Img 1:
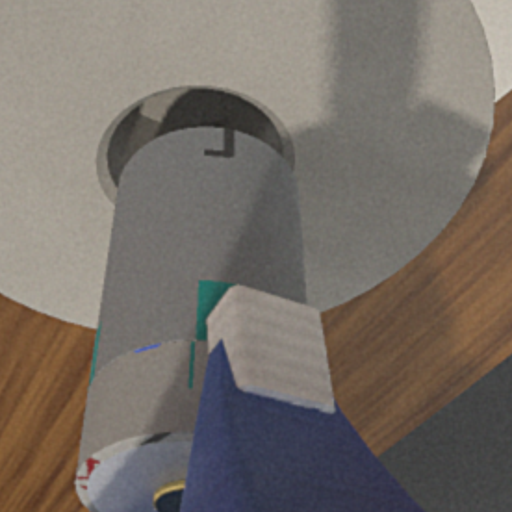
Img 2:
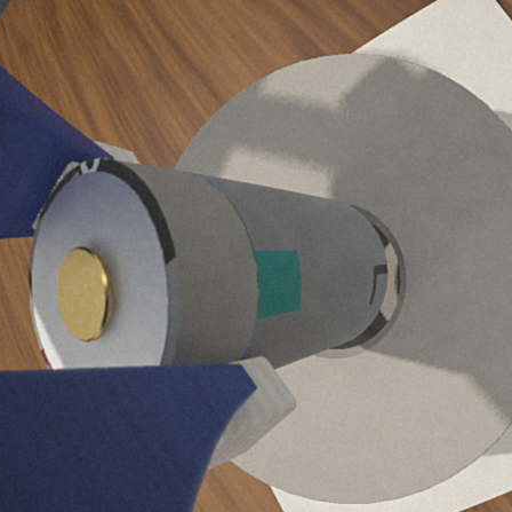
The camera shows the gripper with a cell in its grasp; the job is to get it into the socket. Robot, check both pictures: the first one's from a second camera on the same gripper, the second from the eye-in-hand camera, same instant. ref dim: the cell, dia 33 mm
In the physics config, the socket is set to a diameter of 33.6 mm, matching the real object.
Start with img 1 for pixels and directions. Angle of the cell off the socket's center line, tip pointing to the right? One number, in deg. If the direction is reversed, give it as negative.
4
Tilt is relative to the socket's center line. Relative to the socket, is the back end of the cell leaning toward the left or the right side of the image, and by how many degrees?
Toward the left side, 4 degrees
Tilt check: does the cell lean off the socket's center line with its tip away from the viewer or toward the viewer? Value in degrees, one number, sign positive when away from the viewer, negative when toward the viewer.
1
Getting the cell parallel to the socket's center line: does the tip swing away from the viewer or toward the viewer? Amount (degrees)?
toward, 1°
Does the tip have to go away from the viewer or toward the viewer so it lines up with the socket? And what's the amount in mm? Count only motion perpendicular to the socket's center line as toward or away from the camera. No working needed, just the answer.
toward, 0.5 mm
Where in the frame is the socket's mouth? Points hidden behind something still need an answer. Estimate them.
[195, 166]
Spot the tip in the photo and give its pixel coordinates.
[208, 198]
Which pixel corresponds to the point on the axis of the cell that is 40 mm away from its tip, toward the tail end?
[201, 374]
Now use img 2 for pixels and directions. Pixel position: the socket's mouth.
[330, 280]
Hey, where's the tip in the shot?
[319, 272]
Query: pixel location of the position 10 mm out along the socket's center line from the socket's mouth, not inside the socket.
[311, 279]
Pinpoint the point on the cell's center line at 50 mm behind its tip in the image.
[150, 287]
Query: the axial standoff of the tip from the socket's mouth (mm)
8.7 mm
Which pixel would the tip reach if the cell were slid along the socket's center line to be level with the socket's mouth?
[335, 273]
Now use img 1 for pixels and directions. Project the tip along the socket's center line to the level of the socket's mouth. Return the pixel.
[205, 167]
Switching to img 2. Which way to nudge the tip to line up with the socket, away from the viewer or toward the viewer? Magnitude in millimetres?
away, 1.1 mm
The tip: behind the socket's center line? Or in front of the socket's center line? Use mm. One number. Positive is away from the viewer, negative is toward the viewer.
-1.1
